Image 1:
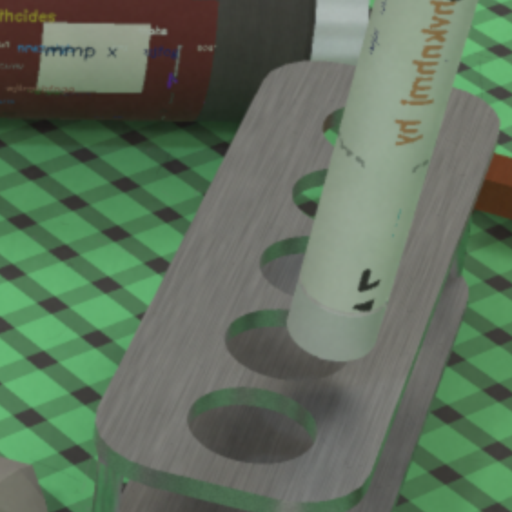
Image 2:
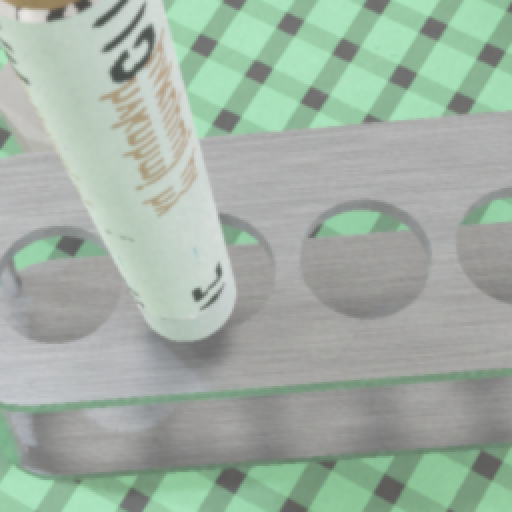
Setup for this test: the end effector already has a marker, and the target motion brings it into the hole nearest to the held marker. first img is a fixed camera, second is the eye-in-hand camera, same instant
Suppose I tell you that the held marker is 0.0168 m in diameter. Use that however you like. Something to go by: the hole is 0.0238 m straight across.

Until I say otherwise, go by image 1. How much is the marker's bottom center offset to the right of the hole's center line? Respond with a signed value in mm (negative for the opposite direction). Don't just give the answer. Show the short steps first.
Bottom at (330, 333), hole at (287, 344)
Gap along the axis ≈ 7.7 mm
Pushed straight in, it lands at (325, 367)
Its miss has a component of 41.0 px to the right
Scale that way ≈ 5.38 px/mm
Offset = 41.0 / 5.38 = 7.6 mm
=> +7.6
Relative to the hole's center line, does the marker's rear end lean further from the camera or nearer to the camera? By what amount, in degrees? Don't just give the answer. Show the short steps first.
Bottom at (330, 333)
50 mm back along its center line: (389, 127)
If it were straight, that would be at (367, 101)
The difference has a component of 19.4 px nearer to the camera
At about 2.83 px/mm, that's 19.4 / 2.83 = 6.9 mm
Its rear end leans asin(6.9 / 50) = 8° that way, so its bottom points further from the camera
=> Nearer, 8°
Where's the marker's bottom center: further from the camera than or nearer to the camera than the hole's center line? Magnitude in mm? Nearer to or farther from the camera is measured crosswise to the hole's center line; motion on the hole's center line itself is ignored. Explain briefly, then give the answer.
Image 1: bottom at (330, 333), hole at (287, 344)
Image 2: bottom at (188, 296), hole at (210, 271)
Let g be the gap along the axis, d the offset away from image 1's camera, and s the offset to the right in image 1
s ≈ 7.6 mm
In image 1 it looks 3.2 mm out along the axis: 0.83 g + 0.56 d = 3.2
In image 2 it looks -3.8 mm across the axis (right is positive): 0.97 d + 0.23 s = -3.8
Solving: g = 7.7 mm, d = -5.7 mm
=> Nearer, 5.7 mm
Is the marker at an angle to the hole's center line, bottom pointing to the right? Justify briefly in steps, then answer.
Bottom at (330, 333)
50 mm back along its center line: (389, 127)
If it were straight, that would be at (367, 101)
The difference has a component of 25.4 px to the right
At about 5.75 px/mm, that's 25.4 / 5.75 = 4.4 mm
Its rear end leans asin(4.4 / 50) = 5° that way, so its bottom points to the left
=> No
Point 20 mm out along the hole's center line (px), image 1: (300, 255)
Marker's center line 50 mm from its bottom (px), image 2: (139, 170)
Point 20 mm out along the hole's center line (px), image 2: (211, 214)
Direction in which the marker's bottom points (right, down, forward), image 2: [0.18, 0.14, 0.97]
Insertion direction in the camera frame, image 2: [0.07, 0.26, 0.96]
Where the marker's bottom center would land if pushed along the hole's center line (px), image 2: (188, 315)
